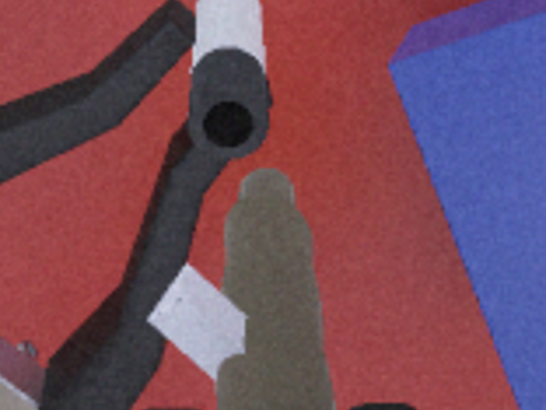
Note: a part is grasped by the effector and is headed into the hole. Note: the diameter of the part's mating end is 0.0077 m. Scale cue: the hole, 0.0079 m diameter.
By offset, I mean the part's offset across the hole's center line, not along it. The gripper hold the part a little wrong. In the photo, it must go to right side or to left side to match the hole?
Left side
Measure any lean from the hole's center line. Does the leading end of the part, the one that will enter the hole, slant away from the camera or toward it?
away
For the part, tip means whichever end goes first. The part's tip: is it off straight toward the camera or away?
Away, by 10.3°.
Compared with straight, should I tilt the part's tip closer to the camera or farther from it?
Closer to the camera.
